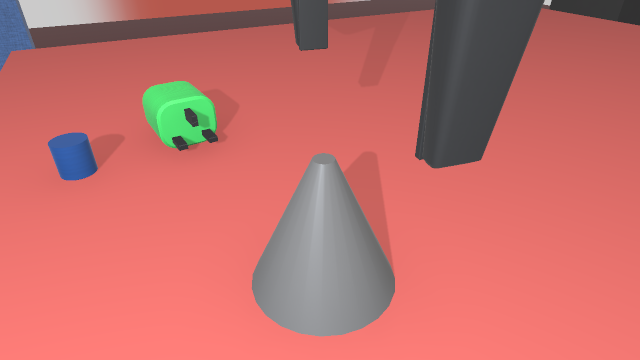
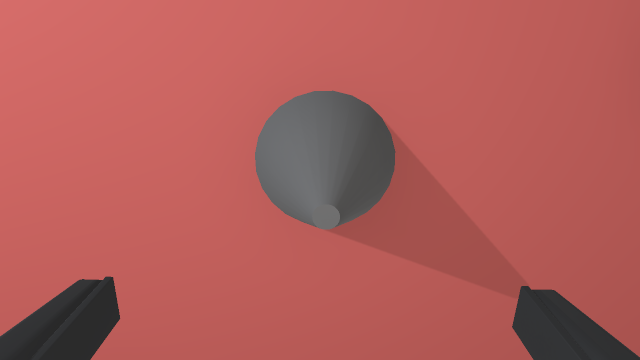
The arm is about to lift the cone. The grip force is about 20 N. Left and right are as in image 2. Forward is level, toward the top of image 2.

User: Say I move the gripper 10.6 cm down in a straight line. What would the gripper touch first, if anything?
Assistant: The table
